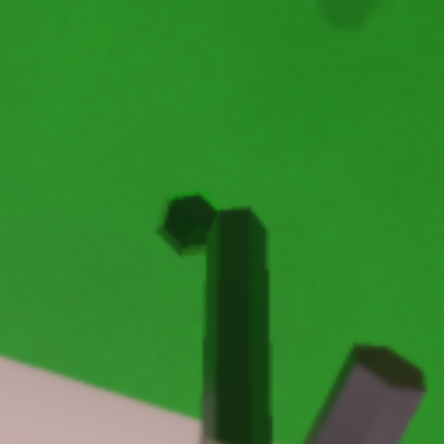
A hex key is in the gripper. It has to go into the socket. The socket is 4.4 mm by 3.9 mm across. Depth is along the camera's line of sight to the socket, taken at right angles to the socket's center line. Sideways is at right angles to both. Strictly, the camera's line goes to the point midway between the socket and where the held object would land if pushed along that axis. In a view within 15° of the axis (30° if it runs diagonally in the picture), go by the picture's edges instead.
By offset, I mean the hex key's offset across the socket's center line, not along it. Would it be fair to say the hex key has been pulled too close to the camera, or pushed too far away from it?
pulled
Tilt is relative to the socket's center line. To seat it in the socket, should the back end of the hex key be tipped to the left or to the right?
left
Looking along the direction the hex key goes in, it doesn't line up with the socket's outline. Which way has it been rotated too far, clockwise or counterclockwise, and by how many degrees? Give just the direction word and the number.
clockwise 8.2
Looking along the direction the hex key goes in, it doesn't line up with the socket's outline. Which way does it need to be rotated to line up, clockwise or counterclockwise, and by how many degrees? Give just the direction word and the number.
counterclockwise 8.2
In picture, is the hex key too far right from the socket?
Yes
